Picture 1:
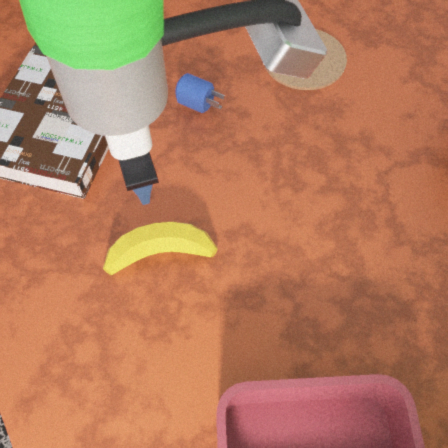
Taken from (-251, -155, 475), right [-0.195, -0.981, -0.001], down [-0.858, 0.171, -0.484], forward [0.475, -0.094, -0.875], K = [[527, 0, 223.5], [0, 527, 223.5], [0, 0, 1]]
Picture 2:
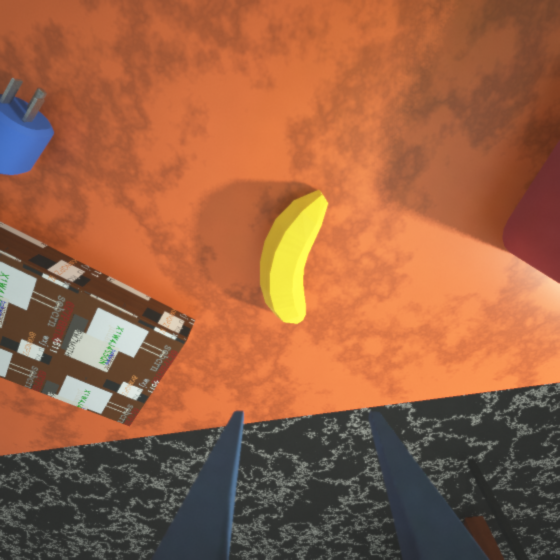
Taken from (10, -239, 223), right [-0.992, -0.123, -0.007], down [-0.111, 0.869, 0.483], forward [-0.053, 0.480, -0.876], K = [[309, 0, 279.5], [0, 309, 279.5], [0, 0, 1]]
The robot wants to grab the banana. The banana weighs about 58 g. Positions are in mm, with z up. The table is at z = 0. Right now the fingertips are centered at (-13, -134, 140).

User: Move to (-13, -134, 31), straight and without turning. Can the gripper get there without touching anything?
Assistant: Yes

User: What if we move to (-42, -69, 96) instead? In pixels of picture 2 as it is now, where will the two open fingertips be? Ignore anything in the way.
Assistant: (289, 424) and (369, 425)

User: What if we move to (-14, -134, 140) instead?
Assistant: (244, 414) and (369, 414)

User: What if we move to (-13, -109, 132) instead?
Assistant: (242, 434) and (350, 434)

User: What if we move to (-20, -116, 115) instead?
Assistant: (259, 394) and (359, 395)
